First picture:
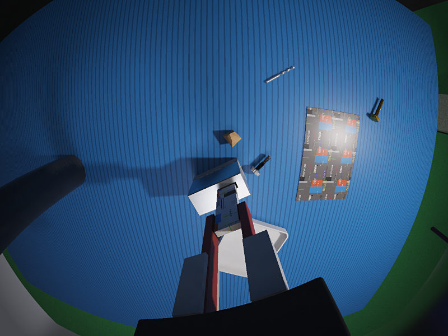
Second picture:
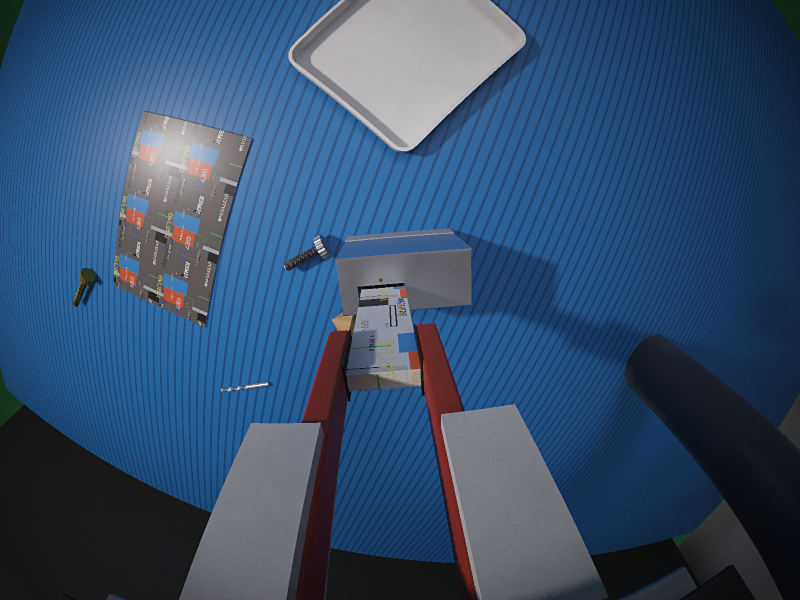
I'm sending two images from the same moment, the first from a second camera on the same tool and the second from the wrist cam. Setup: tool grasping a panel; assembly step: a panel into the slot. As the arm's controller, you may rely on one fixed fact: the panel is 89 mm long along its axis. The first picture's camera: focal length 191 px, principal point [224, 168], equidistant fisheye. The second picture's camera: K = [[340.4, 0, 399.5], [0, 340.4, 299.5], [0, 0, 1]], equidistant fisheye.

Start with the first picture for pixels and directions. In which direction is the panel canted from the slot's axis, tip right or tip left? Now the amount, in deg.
0°

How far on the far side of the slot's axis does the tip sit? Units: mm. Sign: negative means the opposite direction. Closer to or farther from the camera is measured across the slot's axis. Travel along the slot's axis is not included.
0.3
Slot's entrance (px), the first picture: [227, 188]
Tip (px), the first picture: [226, 189]
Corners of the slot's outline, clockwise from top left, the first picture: [216, 189], [235, 181], [238, 187], [219, 195]
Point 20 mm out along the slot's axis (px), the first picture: [228, 195]
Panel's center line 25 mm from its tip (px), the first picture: [227, 198]
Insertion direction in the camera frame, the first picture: [-0.01, -0.30, 0.96]
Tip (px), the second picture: [383, 293]
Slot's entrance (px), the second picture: [381, 292]
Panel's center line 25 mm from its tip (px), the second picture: [383, 309]
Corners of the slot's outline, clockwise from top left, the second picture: [357, 286], [404, 282], [405, 297], [359, 301]
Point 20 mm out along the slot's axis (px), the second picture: [381, 304]
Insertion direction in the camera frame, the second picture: [-0.05, -0.35, 0.94]
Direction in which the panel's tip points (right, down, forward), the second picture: [-0.05, -0.35, 0.94]
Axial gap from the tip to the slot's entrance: 1.9 mm
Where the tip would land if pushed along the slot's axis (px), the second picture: [383, 292]
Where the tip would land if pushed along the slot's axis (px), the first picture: [226, 189]
